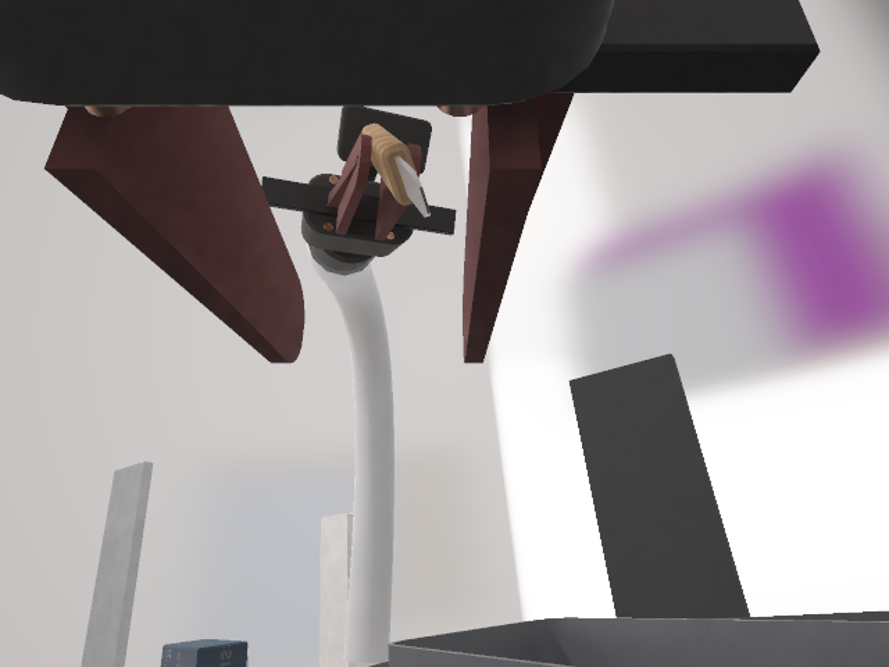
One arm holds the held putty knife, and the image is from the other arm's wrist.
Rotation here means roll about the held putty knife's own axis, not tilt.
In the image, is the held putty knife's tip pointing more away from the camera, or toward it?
toward
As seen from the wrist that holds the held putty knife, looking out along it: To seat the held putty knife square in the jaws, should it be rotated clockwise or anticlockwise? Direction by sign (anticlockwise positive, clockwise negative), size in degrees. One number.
30
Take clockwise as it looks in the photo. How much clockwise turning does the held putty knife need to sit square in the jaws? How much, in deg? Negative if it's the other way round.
30
